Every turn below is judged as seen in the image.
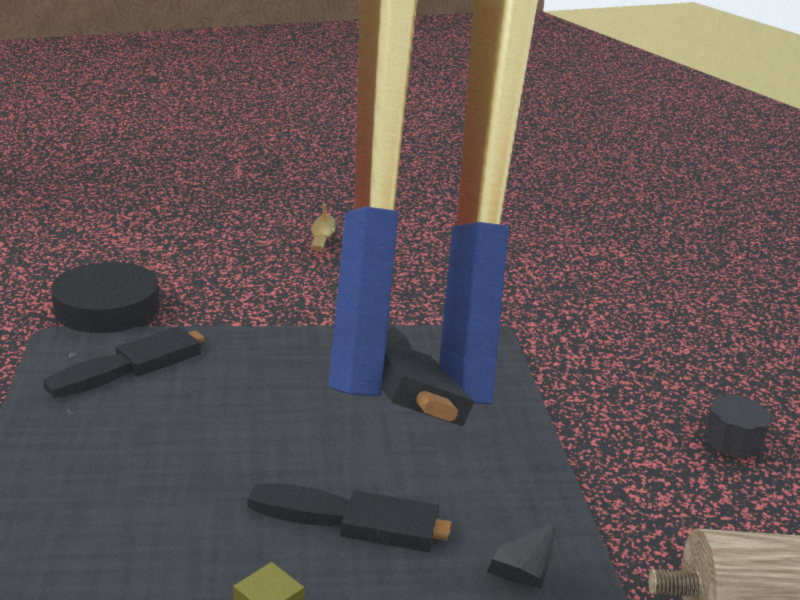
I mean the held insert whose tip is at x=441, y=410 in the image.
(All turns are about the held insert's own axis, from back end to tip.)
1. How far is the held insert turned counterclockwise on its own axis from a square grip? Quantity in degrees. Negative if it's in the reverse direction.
-14
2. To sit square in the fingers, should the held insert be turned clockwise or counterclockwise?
counterclockwise
